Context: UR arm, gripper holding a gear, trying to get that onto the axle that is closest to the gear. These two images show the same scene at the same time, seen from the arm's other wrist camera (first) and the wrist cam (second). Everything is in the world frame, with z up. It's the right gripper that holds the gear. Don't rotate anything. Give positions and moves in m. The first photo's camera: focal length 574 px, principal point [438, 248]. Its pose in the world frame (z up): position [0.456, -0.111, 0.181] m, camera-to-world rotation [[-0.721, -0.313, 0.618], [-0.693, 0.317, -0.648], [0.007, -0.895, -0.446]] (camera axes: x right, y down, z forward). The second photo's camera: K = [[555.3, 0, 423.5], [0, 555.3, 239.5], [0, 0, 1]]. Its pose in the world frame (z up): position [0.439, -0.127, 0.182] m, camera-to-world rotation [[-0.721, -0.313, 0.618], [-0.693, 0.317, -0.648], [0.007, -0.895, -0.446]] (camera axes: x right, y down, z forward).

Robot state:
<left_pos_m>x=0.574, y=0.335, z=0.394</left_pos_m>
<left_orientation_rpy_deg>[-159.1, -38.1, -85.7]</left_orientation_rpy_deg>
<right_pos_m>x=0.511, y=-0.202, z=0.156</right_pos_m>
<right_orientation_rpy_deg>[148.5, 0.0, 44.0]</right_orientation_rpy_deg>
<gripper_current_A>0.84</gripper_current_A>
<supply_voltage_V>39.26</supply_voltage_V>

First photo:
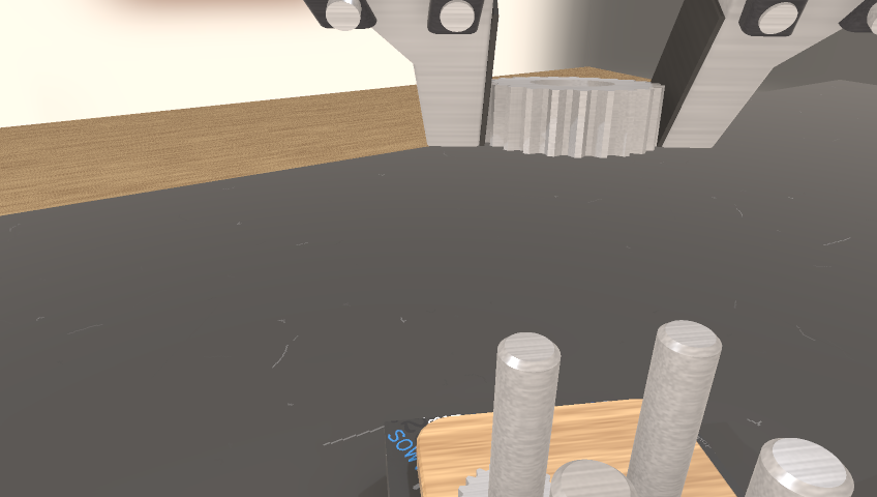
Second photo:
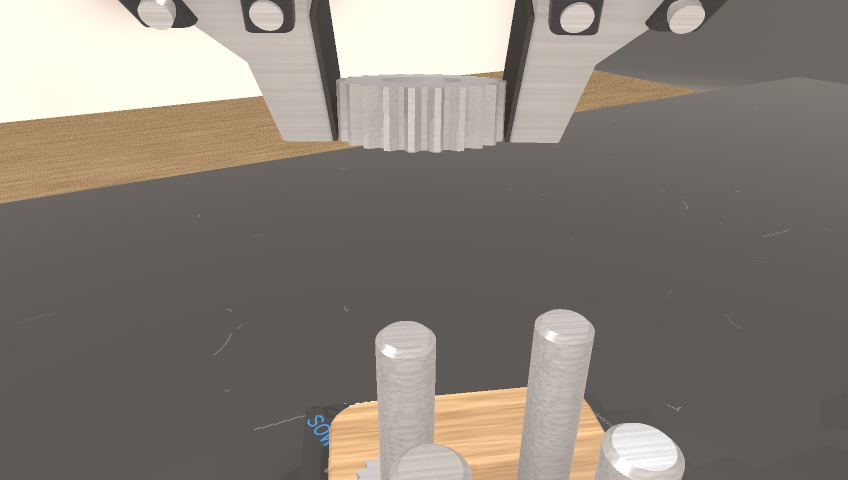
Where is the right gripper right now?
x=0.511, y=-0.202, z=0.156
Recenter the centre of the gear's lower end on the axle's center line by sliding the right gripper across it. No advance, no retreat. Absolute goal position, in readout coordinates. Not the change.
x=0.513, y=-0.200, z=0.156
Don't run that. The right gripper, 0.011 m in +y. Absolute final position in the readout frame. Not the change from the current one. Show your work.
Now at x=0.511, y=-0.202, z=0.156
Move by x=0.000, y=0.011, z=0.000
x: 0.511 + 0.000 = 0.511
y: -0.202 + 0.011 = -0.191
z: 0.156 + 0.000 = 0.156
Final answer: x=0.511, y=-0.191, z=0.156
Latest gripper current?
0.84 A
